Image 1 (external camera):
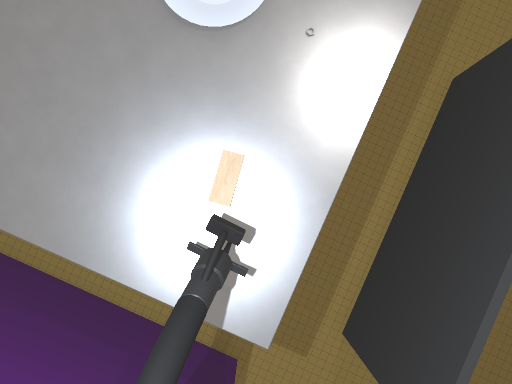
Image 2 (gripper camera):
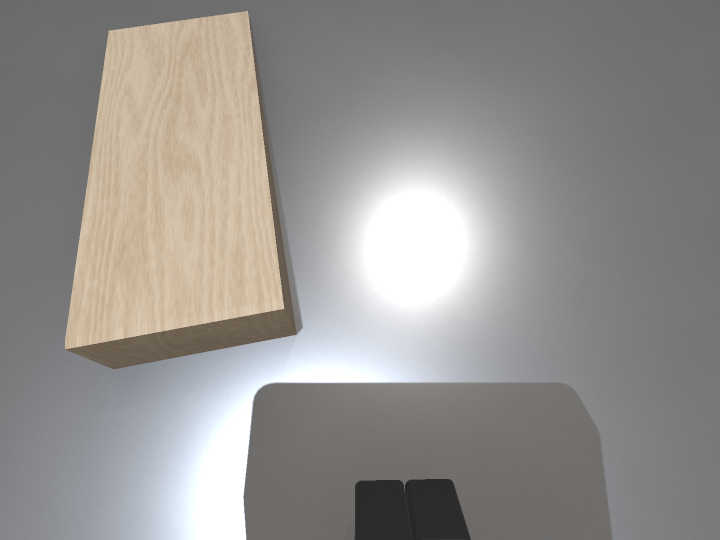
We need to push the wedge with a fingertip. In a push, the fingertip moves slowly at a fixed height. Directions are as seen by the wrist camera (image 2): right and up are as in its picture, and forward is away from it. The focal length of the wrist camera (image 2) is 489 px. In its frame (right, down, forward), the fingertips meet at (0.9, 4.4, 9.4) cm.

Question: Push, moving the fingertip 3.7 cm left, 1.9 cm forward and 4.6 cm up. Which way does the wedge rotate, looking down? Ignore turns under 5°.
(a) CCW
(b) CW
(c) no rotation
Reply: c

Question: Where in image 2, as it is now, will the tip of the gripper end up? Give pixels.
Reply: (236, 261)

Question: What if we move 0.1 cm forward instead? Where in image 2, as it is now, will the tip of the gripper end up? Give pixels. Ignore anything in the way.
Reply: (403, 495)
